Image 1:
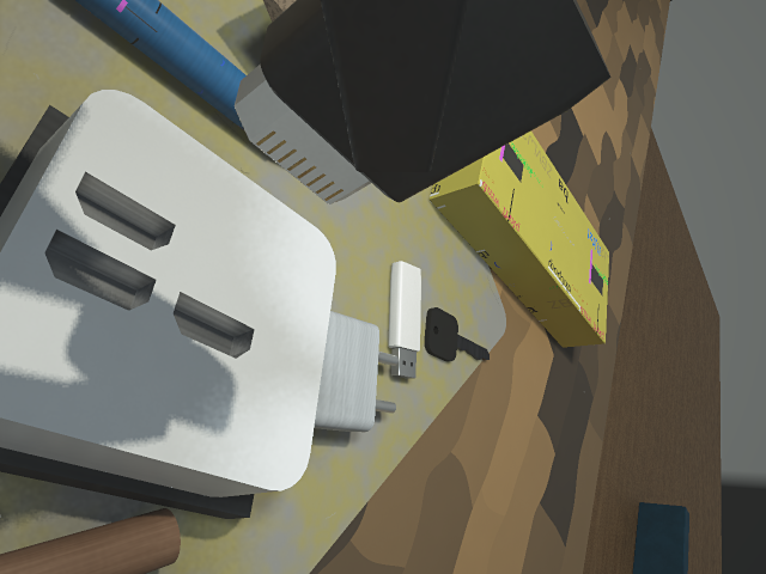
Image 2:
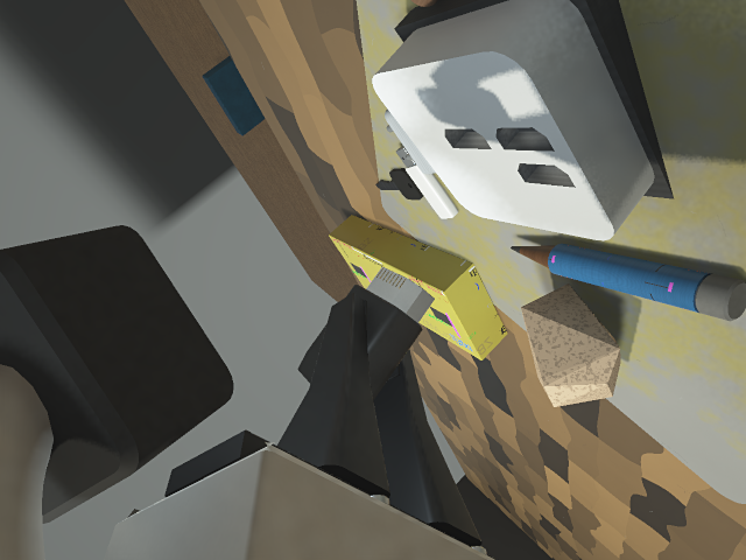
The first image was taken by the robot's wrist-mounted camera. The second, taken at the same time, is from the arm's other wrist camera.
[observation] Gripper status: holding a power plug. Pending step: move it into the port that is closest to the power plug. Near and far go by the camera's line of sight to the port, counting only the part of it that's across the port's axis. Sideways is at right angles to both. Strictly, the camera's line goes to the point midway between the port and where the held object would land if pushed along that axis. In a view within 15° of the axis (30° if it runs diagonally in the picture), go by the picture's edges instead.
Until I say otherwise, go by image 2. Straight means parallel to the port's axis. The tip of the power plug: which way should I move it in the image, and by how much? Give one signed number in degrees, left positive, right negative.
-4°

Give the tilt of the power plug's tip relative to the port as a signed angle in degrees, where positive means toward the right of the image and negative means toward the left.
-4°

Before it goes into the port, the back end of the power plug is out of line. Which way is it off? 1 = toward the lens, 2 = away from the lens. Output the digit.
2

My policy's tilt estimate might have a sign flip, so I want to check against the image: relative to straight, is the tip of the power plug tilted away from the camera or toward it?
The tip is tilted toward the camera.
